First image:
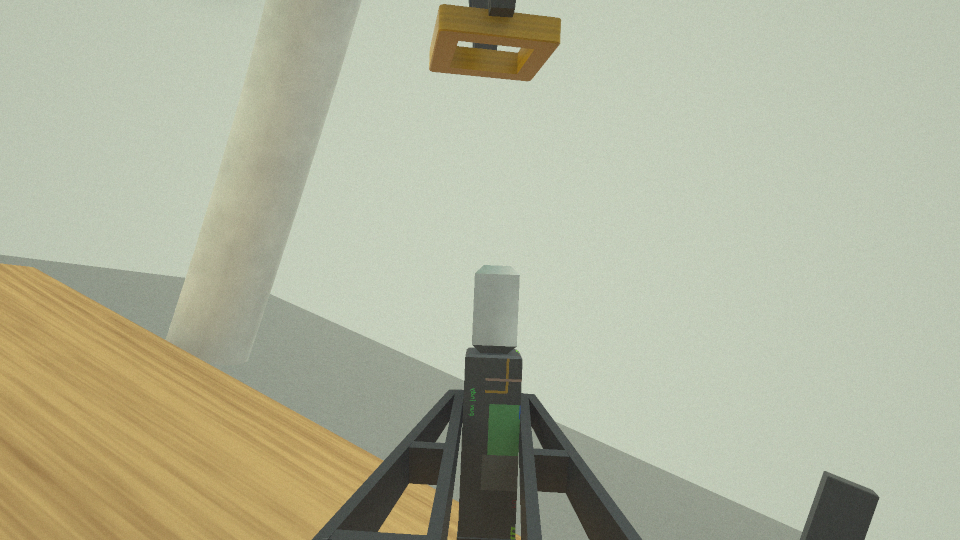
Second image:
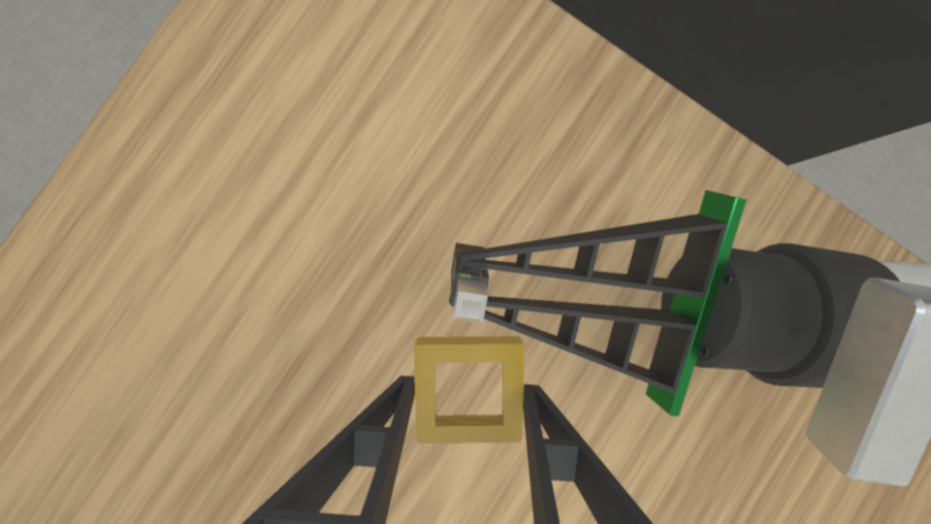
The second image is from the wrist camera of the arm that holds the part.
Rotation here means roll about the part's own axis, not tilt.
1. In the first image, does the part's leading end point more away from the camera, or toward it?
toward
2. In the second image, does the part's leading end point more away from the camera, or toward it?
away
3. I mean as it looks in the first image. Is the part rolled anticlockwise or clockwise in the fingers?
clockwise
